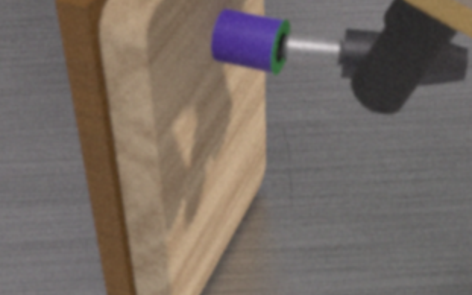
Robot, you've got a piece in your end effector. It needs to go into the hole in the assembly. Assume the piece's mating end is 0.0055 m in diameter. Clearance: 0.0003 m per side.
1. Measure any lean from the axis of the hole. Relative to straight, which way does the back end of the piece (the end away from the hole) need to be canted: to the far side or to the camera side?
Camera side
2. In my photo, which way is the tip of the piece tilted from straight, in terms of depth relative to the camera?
Toward the camera
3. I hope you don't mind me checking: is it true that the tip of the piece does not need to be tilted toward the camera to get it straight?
Yes
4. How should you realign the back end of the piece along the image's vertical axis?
Tilt it down
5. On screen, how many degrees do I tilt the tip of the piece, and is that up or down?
6°, up
